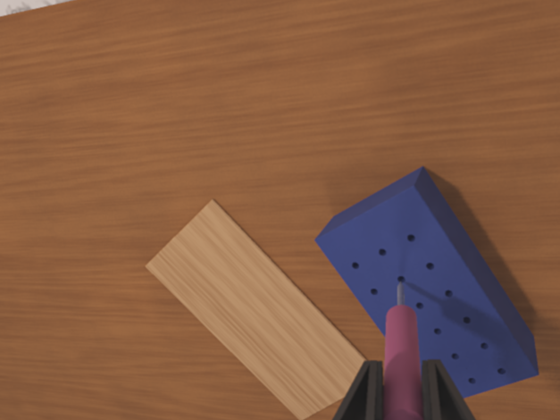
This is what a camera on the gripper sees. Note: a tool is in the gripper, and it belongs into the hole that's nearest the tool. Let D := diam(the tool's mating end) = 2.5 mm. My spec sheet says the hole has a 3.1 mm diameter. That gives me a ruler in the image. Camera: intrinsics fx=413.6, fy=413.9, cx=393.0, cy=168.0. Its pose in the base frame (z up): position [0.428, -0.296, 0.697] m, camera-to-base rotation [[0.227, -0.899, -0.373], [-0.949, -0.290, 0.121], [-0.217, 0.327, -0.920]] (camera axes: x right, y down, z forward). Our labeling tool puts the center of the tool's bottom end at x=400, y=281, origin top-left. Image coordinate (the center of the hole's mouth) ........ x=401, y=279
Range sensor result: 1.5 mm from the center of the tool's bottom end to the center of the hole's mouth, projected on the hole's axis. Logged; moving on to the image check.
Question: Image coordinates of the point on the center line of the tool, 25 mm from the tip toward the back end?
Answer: x=401, y=324
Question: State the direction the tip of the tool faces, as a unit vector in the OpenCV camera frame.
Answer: [0.01, -0.29, 0.96]
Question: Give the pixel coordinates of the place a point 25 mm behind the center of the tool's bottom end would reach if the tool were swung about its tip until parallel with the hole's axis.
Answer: x=385, y=325
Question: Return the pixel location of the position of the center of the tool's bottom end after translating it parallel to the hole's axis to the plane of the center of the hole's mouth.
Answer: x=401, y=279
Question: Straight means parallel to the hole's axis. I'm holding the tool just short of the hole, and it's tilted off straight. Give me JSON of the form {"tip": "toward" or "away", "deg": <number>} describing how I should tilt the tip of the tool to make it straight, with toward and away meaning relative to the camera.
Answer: {"tip": "toward", "deg": 6}
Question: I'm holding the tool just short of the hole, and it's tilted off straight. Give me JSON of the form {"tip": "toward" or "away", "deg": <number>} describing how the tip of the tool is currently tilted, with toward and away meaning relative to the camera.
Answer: {"tip": "away", "deg": 6}
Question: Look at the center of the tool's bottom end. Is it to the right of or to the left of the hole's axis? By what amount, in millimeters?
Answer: 0.1 mm right
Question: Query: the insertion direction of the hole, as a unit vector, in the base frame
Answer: [0.00, 0.00, -1.00]
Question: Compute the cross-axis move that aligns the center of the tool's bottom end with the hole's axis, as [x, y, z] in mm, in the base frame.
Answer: [0.2, 0.1, 0.0]
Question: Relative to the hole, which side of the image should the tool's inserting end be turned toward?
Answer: Right
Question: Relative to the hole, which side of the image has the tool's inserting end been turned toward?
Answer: Left
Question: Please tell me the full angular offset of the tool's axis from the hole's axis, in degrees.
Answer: 13
